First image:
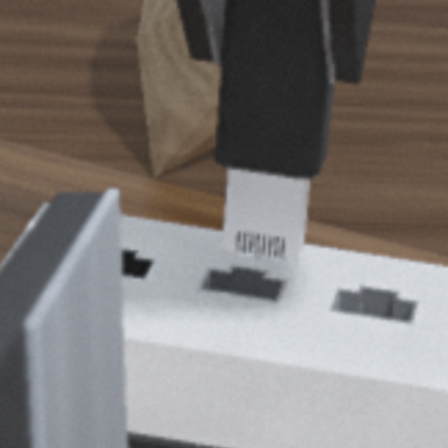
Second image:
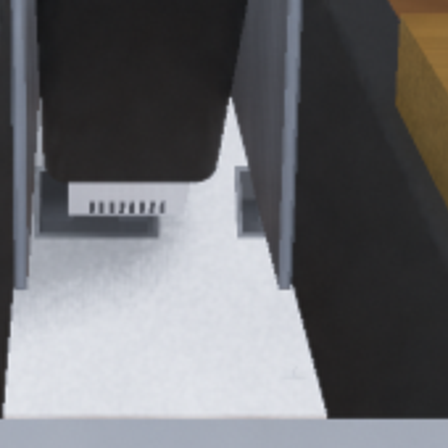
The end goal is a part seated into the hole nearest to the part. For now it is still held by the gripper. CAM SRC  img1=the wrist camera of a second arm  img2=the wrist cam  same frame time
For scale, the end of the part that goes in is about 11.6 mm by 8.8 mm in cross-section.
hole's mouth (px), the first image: (243,285)
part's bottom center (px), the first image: (263,248)
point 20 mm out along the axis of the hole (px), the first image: (252,168)
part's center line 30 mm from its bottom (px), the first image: (279,65)
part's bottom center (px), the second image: (126,184)
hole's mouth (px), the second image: (96,201)
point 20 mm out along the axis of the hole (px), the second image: (98,125)
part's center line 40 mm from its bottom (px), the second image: (137,1)
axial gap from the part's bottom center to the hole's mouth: 7.3 mm
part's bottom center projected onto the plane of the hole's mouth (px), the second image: (124,210)
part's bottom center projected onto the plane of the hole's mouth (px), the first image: (259,290)
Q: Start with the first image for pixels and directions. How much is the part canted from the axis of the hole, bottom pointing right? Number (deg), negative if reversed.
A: 0
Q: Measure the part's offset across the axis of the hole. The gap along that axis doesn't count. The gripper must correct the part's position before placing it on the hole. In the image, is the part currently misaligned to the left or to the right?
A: To the right
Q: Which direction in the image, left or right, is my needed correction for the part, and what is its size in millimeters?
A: Left, 2.7 mm
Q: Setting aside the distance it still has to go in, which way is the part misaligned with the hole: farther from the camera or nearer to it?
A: Nearer
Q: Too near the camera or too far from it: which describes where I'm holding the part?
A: Too near the camera.
